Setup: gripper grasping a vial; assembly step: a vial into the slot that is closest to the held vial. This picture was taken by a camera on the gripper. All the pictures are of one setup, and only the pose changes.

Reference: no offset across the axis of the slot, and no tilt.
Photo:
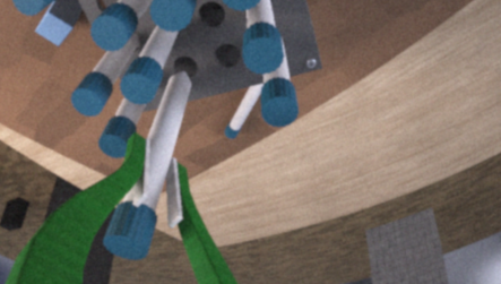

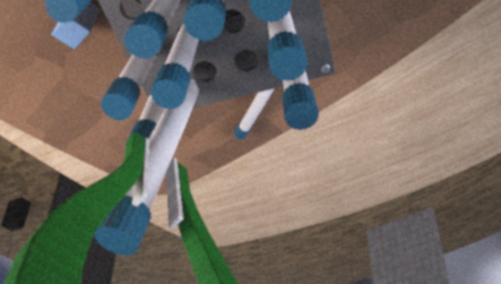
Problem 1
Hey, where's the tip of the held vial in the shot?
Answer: (191, 80)
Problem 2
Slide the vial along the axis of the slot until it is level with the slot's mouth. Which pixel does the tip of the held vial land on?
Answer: (195, 68)

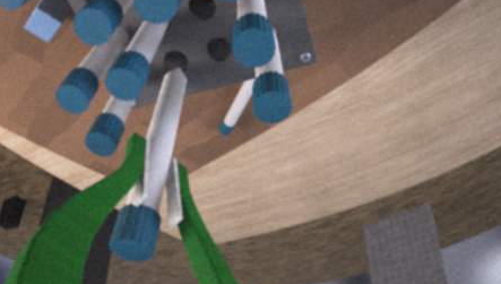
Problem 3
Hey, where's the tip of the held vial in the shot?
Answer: (177, 69)
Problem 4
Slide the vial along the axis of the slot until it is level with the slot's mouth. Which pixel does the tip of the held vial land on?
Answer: (178, 67)

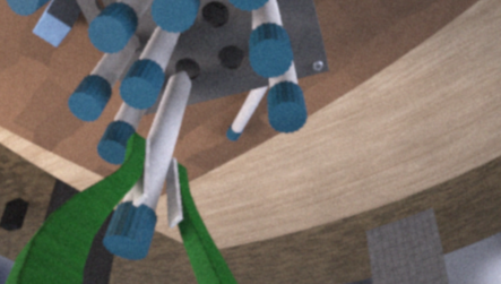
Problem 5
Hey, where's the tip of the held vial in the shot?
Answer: (183, 73)
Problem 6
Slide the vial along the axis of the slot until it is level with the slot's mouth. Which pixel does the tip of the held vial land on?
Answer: (183, 73)

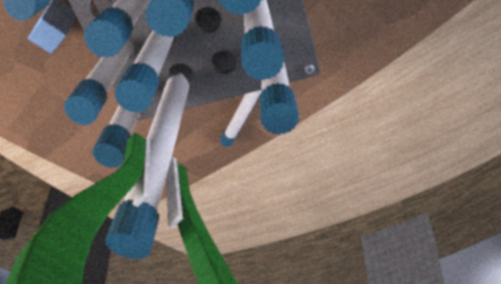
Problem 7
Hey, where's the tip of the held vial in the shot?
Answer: (180, 75)
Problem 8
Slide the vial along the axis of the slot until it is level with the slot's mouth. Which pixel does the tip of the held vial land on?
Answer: (180, 74)

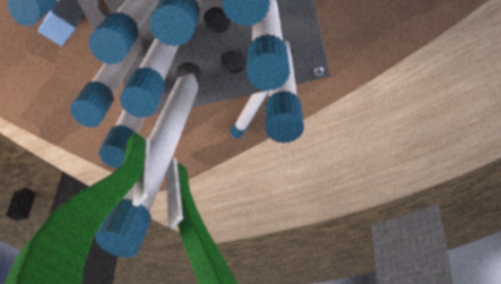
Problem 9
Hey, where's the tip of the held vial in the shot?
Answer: (191, 75)
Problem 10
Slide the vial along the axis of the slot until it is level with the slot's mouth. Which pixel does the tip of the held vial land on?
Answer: (191, 74)

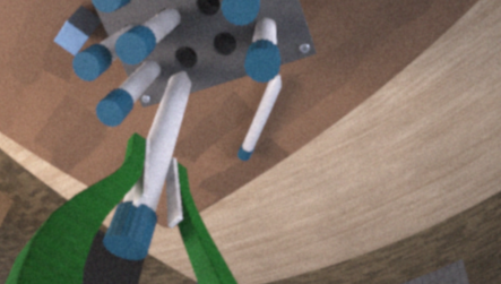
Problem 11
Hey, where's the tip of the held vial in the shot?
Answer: (183, 73)
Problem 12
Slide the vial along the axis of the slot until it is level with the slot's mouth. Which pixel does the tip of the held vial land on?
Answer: (191, 61)
